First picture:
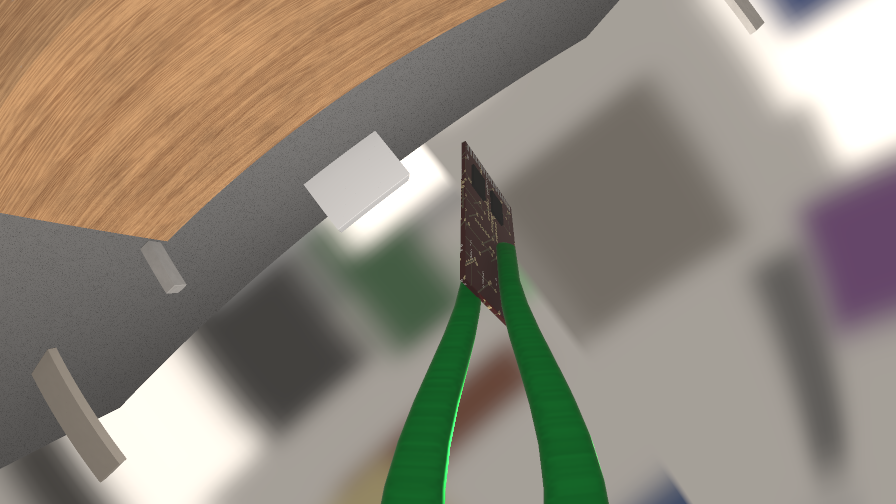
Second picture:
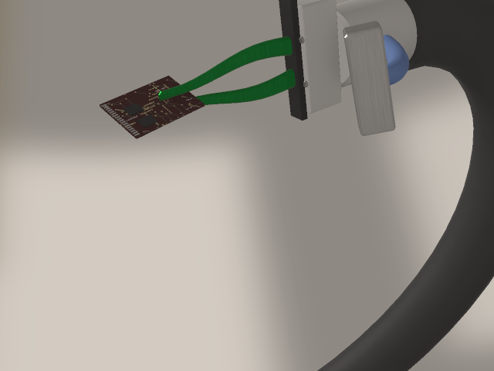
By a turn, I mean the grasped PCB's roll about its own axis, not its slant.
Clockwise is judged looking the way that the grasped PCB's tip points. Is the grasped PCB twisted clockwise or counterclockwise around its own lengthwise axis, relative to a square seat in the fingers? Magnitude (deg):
25.2° counterclockwise

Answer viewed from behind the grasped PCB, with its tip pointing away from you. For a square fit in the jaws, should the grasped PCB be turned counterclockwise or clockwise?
Clockwise

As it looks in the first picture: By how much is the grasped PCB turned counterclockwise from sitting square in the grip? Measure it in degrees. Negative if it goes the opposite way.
25.2

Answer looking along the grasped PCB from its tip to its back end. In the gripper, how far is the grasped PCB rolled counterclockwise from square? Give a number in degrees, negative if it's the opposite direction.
-25.2
